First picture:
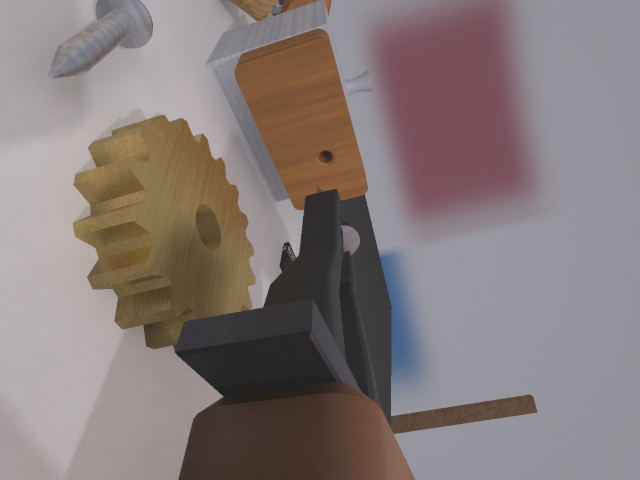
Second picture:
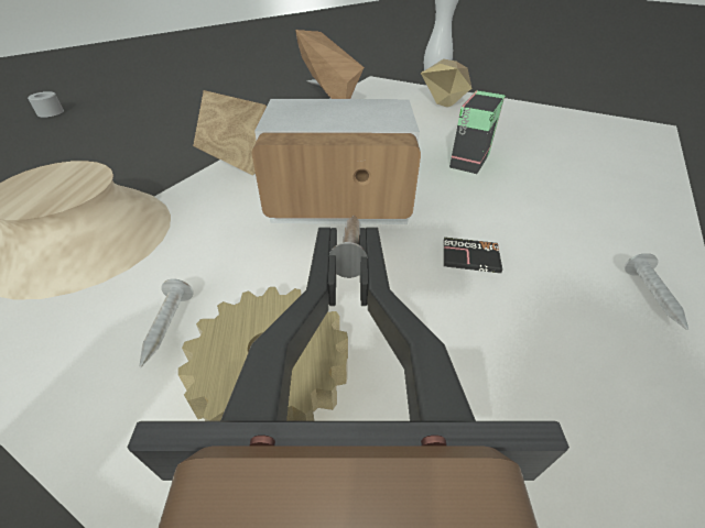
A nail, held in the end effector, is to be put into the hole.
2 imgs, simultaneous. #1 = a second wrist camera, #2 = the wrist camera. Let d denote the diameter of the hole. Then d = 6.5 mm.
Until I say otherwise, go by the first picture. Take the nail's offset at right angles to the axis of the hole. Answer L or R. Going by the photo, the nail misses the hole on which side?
L
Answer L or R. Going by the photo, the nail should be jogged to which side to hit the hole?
R
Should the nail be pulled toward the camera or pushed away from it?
pushed
